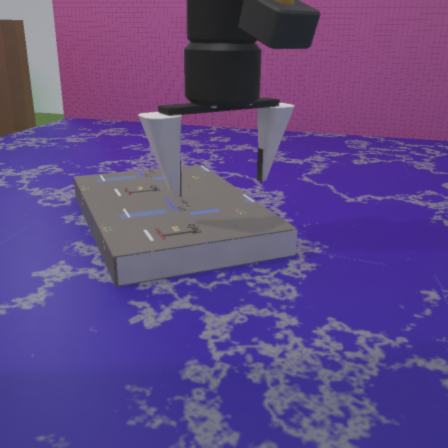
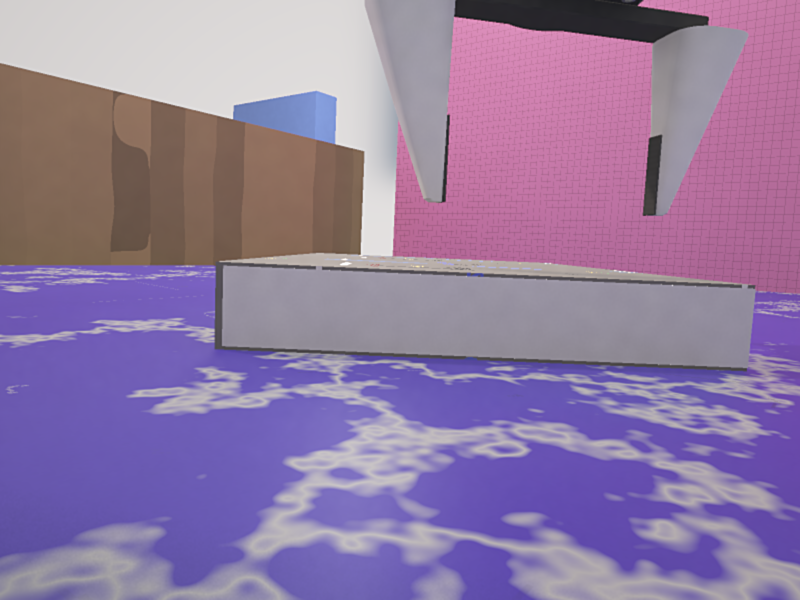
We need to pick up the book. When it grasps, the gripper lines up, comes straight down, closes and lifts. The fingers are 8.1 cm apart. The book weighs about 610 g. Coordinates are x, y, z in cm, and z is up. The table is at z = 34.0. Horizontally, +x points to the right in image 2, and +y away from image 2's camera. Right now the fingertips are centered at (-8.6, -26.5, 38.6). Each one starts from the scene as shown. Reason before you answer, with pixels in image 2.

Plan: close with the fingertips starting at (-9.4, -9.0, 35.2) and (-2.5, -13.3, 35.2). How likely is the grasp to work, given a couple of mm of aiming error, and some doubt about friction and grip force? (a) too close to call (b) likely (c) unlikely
Open fingertips: (466, 276) and (589, 285)
Their height above the table: 1.2 cm
Way in: clear.
The fingers overlap it by 1.2 cm from their tips.
They meet a corner or a slope.
That's too steep for friction to hold.
Answer: c

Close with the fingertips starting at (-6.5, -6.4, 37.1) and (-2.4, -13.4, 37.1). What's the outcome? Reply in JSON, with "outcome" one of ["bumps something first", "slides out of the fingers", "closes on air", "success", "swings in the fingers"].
Open fingertips: (504, 250) and (594, 254)
Their height above the table: 3.1 cm
Way in: clear.
Between the pads: nothing. They close 0.8 cm short of it.
Answer: {"outcome": "closes on air"}

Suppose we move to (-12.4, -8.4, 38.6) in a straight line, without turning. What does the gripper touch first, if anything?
Path of the gripper's tip: (549, 209) to (424, 224)
Height above the table: 4.6 cm to 4.6 cm
Nothing is in the way.
Answer: Nothing
